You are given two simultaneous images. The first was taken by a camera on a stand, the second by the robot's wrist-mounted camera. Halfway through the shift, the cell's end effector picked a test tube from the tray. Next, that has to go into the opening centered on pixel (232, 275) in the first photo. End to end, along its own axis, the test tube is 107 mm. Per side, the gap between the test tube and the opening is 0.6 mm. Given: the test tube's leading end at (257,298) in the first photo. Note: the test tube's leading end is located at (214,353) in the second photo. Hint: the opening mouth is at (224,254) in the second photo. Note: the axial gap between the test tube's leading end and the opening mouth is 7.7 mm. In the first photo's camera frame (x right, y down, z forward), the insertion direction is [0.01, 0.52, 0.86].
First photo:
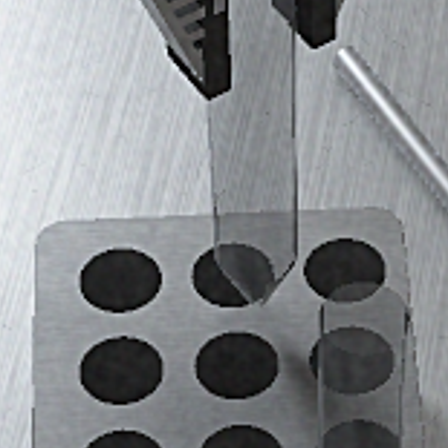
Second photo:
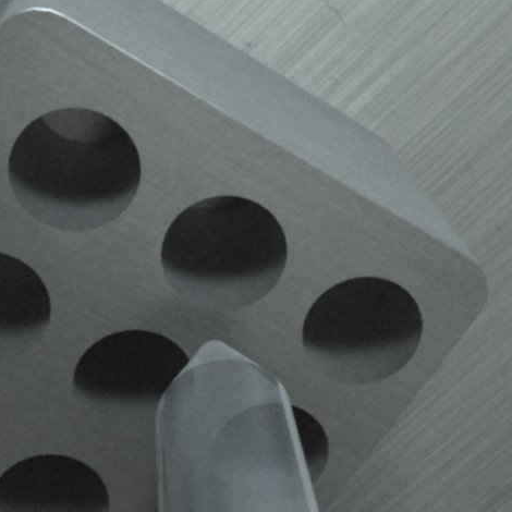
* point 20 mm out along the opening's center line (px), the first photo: (230,228)
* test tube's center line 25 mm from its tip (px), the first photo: (255,239)
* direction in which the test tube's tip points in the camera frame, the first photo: [0.01, 0.52, 0.86]
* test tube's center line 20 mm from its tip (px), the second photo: (224,420)
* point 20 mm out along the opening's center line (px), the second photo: (235,307)
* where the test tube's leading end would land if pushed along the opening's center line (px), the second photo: (210,331)
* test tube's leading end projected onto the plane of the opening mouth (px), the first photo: (258,315)
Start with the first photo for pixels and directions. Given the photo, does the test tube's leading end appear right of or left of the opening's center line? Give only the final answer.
right
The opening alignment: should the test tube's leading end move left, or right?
left
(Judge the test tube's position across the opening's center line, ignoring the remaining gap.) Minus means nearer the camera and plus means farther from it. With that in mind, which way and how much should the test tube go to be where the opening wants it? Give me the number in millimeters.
+14.6 mm
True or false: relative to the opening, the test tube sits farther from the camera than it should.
False
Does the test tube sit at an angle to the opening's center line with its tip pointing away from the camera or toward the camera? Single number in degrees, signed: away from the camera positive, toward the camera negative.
0.0
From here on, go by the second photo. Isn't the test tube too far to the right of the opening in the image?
No
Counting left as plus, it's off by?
4.9 mm
